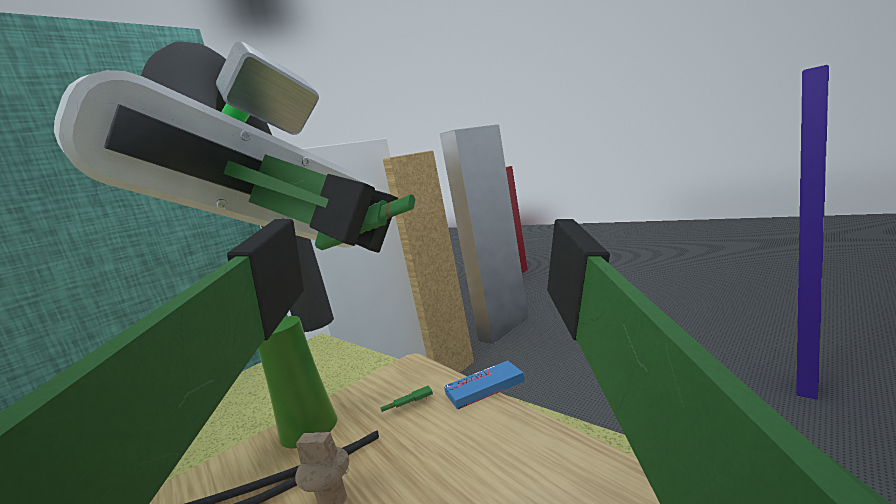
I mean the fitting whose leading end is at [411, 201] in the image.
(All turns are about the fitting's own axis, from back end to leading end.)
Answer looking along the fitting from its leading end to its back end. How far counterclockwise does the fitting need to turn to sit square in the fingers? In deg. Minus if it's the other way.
13

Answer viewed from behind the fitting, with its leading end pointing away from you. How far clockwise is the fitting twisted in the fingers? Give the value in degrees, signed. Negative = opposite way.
-13

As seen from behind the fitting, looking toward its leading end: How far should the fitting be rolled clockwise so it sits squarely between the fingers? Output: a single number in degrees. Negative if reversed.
13

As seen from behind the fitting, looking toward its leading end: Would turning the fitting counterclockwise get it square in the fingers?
no
